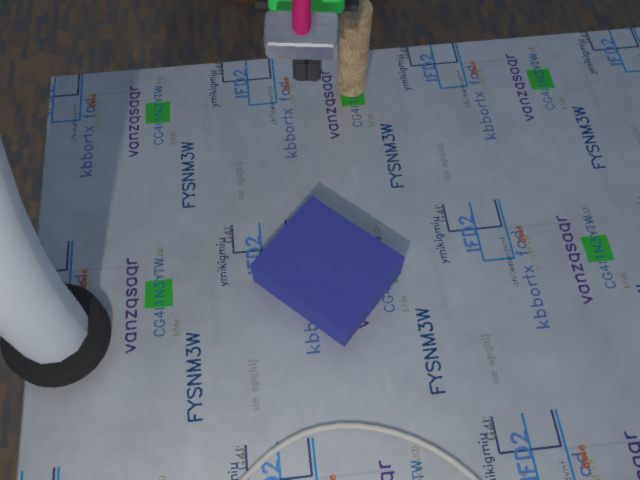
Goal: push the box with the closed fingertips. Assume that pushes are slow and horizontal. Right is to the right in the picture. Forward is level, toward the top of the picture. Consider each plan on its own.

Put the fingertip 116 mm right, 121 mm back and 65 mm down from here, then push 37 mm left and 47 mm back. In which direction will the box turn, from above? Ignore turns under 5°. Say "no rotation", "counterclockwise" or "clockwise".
clockwise

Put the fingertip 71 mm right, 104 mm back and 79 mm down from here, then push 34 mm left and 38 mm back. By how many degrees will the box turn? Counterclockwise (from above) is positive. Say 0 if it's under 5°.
0

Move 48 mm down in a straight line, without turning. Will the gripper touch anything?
No

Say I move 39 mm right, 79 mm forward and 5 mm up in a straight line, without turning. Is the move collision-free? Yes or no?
No

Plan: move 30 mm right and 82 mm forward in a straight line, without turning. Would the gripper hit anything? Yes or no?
Yes
